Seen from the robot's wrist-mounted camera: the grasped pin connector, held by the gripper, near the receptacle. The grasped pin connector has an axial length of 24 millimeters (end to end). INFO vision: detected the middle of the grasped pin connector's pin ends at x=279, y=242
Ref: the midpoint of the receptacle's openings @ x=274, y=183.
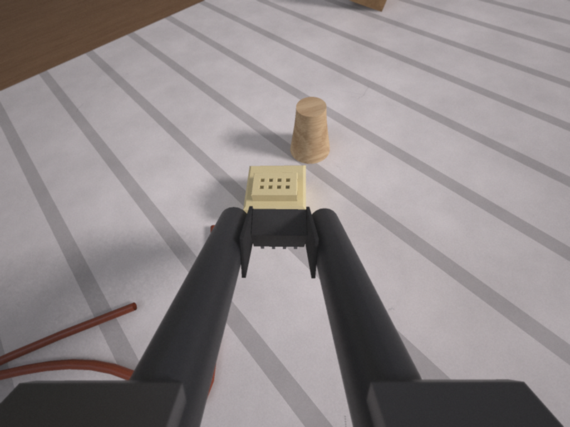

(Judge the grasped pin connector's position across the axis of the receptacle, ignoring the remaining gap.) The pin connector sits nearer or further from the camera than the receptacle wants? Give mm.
Nearer, 42.1 mm.
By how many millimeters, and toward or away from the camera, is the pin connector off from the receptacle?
42.1 mm toward the camera.
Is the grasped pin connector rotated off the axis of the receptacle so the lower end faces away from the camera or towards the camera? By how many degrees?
away, 5°
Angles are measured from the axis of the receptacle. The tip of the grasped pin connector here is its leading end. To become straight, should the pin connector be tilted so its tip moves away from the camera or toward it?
It should be tilted so its tip moves toward the camera.
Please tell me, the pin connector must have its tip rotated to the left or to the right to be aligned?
To the right.
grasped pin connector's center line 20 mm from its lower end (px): x=279, y=225
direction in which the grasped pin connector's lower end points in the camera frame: [-0.03, 0.43, 0.90]
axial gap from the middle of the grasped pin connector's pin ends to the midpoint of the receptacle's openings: 1.01 cm
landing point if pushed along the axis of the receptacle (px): x=280, y=250
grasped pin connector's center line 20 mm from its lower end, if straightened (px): x=274, y=222
